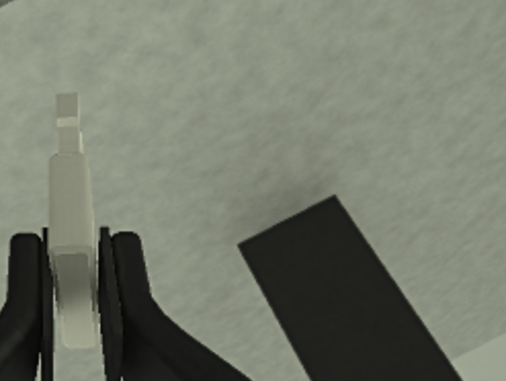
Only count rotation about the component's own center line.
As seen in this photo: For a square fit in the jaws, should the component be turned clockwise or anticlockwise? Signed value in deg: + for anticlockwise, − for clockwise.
-6
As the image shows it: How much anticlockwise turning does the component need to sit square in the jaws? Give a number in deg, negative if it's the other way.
-6
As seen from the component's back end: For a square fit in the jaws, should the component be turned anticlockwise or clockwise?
Clockwise
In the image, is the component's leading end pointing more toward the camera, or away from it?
Away
